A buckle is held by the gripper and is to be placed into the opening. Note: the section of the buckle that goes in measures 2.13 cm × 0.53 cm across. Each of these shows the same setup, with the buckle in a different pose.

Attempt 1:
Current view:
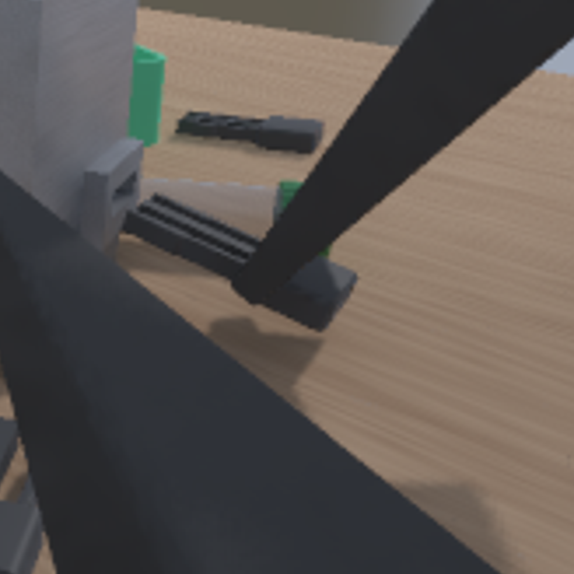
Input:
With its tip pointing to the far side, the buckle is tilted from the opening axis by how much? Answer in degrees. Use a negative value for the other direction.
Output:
3
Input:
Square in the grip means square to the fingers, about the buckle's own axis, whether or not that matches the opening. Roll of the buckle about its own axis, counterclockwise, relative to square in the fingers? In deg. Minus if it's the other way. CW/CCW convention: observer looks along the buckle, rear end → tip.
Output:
8
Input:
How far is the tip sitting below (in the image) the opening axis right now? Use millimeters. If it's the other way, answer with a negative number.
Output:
3.6
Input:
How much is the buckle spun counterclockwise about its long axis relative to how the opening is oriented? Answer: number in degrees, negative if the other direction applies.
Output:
0
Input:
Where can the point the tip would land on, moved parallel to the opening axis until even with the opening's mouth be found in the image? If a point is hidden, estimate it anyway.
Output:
(125, 208)

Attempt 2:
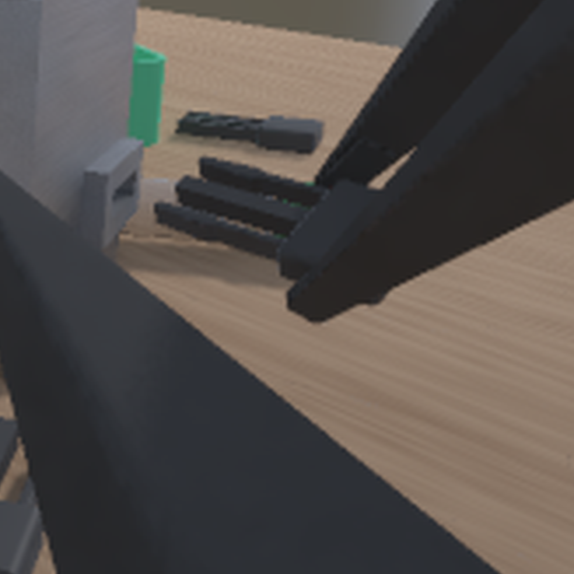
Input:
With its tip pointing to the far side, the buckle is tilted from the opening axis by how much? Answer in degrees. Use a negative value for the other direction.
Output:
20
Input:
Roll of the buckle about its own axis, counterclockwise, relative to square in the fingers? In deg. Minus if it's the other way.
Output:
-2
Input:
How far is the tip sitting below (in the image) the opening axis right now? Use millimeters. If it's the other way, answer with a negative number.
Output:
-2.6
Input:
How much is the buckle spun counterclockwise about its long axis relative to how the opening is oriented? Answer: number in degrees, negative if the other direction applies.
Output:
26
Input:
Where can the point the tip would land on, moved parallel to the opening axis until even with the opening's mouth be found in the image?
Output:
(108, 179)

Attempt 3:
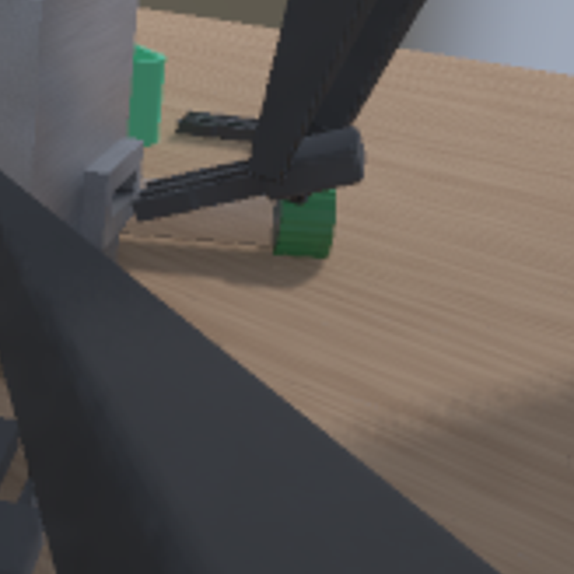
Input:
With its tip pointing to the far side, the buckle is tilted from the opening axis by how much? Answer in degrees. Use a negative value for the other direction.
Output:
3
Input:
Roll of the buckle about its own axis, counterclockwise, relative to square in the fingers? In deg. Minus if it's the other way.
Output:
26
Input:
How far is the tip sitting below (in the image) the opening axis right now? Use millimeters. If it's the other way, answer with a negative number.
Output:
1.5
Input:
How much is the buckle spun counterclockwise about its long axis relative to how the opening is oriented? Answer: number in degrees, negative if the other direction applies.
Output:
0
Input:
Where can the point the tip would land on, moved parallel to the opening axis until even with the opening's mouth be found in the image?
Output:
(128, 199)

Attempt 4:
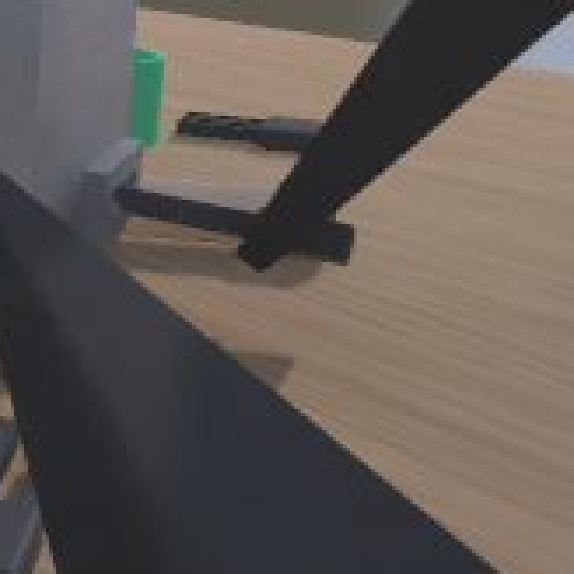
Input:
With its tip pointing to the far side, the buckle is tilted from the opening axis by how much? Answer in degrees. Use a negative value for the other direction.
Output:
-1
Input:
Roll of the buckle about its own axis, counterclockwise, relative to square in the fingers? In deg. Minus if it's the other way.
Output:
-18
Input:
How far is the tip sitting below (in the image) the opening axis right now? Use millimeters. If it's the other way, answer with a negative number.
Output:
1.7
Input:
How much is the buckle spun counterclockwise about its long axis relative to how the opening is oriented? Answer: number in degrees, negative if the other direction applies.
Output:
-21
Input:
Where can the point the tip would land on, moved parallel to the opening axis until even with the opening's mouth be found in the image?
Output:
(120, 199)

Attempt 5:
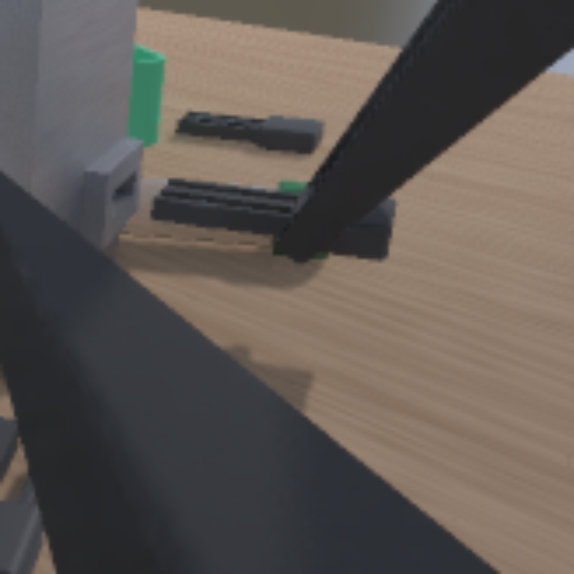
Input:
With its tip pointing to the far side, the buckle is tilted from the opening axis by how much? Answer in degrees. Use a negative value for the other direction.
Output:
0
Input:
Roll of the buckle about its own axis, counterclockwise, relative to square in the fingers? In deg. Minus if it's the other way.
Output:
0
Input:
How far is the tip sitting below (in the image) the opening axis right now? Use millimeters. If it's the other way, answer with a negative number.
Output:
0.0
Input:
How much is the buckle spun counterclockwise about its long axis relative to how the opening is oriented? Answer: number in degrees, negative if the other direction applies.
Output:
0
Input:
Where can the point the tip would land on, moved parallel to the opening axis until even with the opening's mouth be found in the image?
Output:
(124, 193)

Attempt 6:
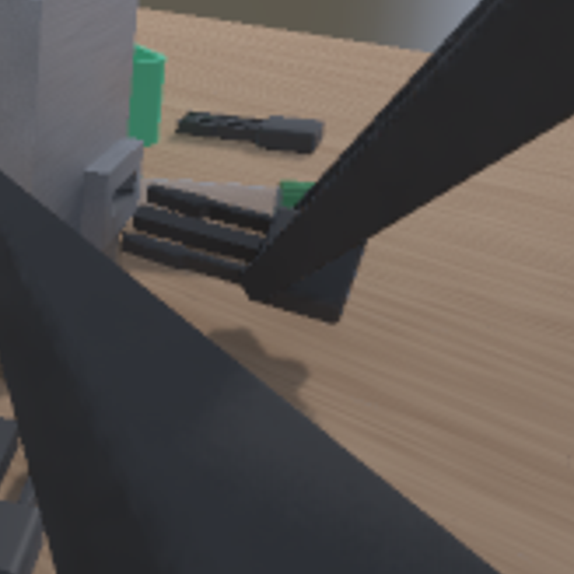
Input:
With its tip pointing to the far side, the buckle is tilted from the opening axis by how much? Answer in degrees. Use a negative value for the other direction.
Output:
1
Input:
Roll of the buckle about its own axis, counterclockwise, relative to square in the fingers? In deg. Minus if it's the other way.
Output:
27
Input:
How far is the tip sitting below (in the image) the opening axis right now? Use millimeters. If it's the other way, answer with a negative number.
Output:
5.2
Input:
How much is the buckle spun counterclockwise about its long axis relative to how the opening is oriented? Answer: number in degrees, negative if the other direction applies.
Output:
29
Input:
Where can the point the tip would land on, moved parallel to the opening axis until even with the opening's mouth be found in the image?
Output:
(123, 214)

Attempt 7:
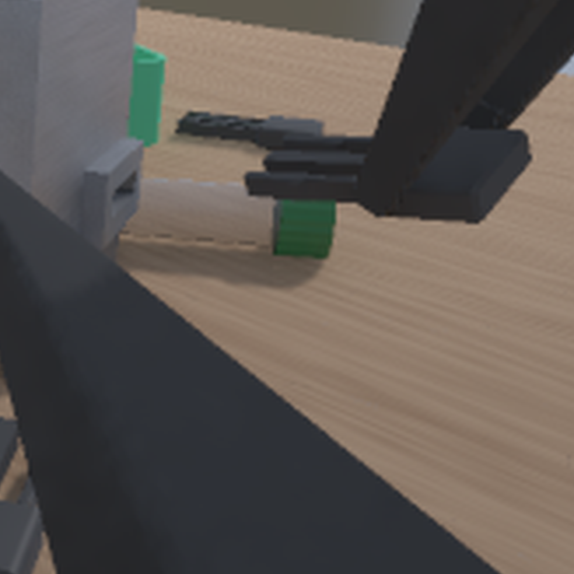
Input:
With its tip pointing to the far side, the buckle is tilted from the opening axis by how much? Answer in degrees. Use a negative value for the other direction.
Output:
25
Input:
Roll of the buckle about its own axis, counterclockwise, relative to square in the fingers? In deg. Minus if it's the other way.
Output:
17
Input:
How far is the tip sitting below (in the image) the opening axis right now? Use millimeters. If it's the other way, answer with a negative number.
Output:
-10.5
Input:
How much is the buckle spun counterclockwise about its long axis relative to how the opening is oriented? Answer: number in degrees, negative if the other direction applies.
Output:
17
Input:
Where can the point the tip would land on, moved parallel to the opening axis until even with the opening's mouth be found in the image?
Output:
(127, 148)

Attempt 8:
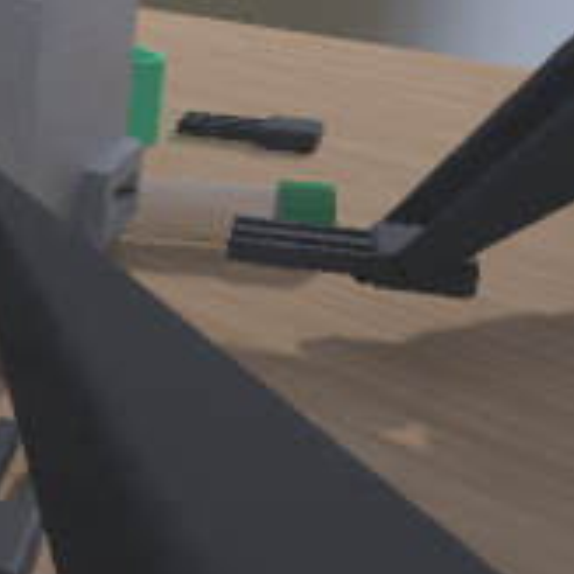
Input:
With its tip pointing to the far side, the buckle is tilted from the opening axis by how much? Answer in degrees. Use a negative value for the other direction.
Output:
-5
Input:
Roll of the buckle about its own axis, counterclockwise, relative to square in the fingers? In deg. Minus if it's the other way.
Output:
22
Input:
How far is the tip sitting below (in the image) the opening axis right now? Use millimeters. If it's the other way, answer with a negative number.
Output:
6.8
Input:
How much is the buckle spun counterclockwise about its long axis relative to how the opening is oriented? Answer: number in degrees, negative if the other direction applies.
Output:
0
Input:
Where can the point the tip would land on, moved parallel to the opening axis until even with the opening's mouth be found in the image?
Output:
(121, 221)
